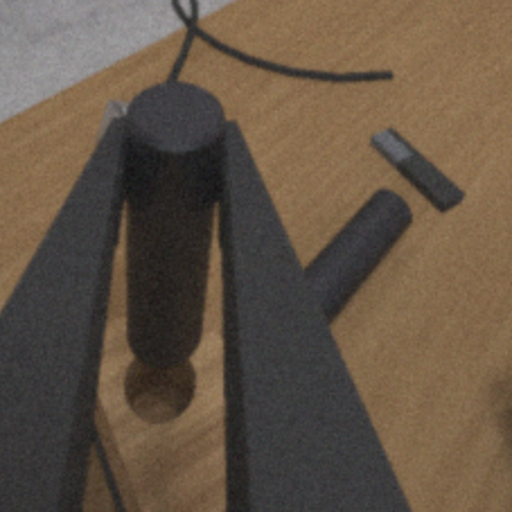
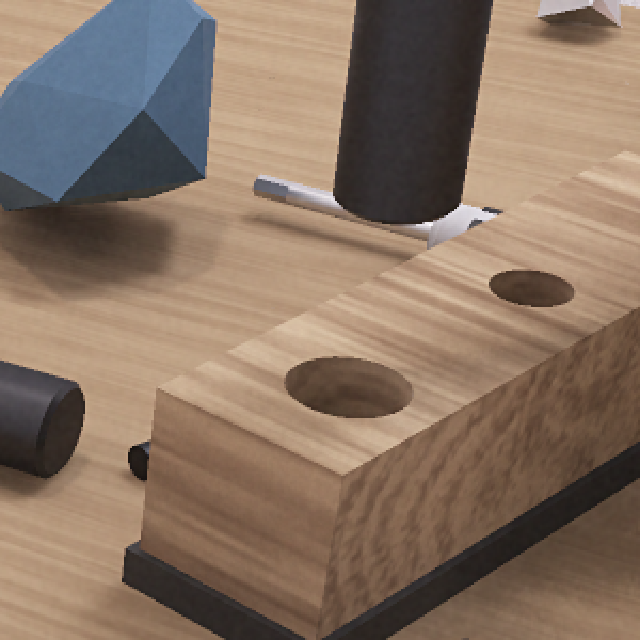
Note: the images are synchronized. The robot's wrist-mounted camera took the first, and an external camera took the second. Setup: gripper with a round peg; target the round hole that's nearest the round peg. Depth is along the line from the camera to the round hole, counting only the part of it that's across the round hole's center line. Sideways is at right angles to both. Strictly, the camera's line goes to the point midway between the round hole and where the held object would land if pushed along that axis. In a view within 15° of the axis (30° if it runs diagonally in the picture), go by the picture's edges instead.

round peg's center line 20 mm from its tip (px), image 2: [410, 99]
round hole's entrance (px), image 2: [348, 386]
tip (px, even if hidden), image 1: [164, 330]
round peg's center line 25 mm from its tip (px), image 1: [167, 278]
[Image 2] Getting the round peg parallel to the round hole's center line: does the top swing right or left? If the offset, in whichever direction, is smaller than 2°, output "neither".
neither
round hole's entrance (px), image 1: [160, 382]
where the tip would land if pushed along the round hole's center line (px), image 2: [365, 381]
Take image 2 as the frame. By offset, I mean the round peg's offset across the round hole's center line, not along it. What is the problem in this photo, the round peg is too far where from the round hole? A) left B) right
B
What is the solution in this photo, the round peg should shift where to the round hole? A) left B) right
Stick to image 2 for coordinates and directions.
A
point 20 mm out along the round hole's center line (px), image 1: [160, 349]
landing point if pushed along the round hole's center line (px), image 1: [163, 395]
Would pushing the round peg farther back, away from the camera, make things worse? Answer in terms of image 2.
Yes
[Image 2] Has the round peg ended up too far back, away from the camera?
Yes
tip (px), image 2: [395, 202]
